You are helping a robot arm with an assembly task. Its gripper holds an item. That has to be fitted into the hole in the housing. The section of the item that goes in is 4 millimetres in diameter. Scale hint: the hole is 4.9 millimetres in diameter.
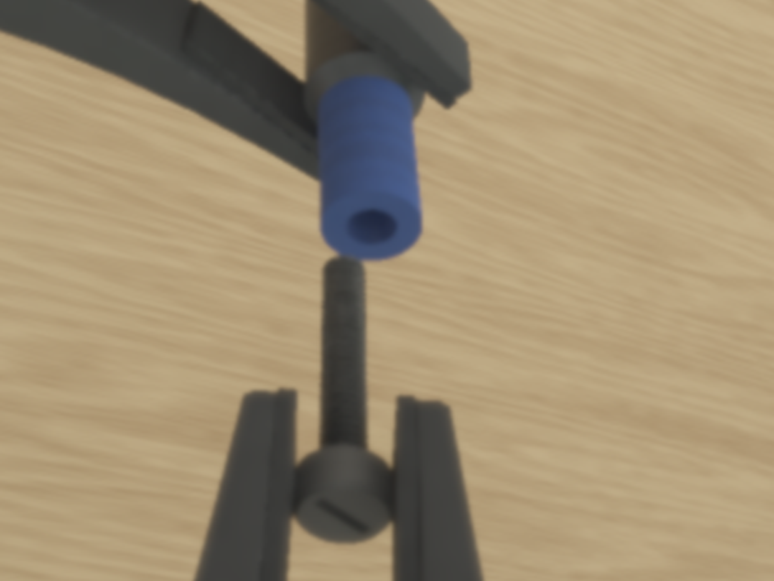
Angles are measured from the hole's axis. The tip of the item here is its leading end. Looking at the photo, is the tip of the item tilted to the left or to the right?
To the right.
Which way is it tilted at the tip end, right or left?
right
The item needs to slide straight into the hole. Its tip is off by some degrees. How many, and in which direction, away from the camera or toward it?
3 degrees, away from the camera.
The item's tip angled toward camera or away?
away
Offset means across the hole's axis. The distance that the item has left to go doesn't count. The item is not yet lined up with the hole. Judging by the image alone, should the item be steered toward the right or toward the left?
Toward the right
